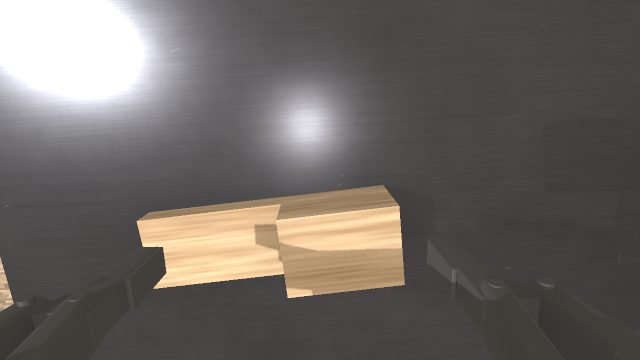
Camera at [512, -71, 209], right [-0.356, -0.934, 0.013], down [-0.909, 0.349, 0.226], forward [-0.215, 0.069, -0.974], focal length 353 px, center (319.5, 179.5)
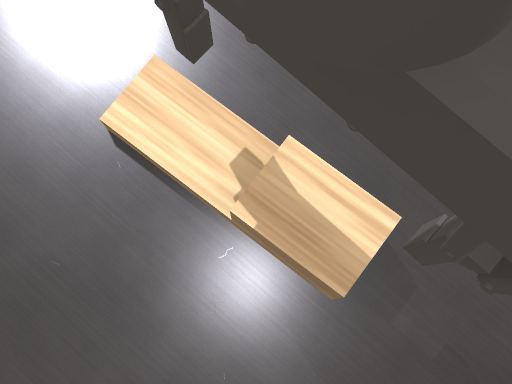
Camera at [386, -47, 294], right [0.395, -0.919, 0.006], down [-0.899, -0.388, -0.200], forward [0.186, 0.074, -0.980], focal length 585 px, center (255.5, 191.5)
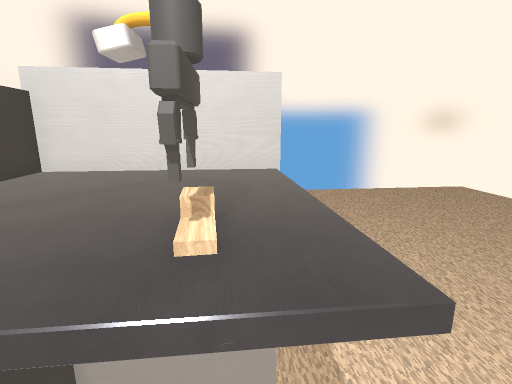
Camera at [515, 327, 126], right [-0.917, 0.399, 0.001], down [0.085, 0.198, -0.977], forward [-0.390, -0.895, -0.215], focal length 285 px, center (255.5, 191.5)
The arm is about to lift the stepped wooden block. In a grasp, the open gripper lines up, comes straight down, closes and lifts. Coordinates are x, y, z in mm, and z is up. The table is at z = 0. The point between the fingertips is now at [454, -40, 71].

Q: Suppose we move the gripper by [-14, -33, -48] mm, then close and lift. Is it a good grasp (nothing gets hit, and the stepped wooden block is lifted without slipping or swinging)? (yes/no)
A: yes

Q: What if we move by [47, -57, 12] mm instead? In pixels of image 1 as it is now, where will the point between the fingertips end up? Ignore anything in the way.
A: [397, 97]

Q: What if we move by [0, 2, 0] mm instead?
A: [292, 256]
